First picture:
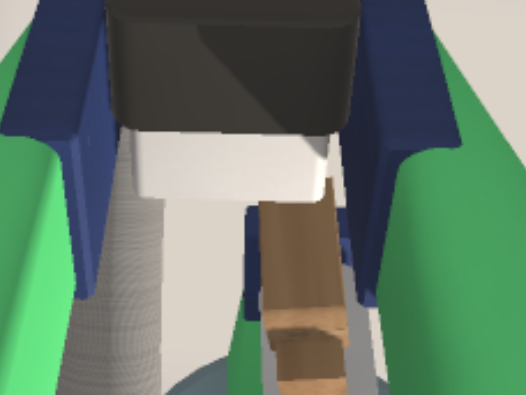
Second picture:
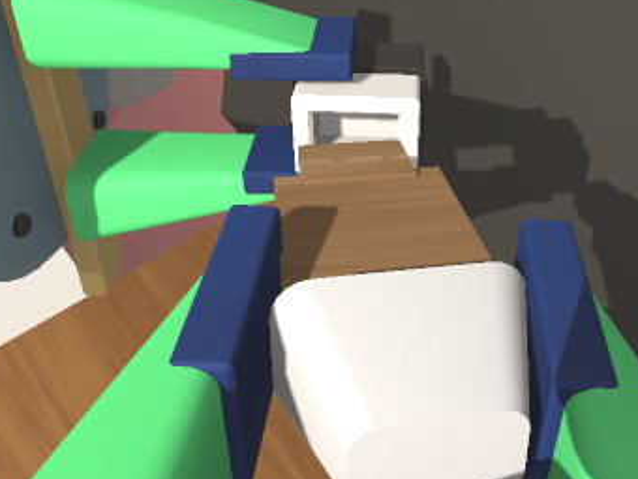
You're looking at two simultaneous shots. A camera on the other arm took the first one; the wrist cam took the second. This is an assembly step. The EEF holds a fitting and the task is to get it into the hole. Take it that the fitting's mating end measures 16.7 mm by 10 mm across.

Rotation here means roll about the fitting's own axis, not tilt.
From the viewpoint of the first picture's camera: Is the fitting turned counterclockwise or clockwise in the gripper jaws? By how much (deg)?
clockwise, 0.9°

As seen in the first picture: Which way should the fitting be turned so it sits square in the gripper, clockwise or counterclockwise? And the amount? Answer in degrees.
counterclockwise, 0.9°

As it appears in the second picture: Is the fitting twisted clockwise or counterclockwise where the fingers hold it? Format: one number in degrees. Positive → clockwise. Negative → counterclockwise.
-0.9
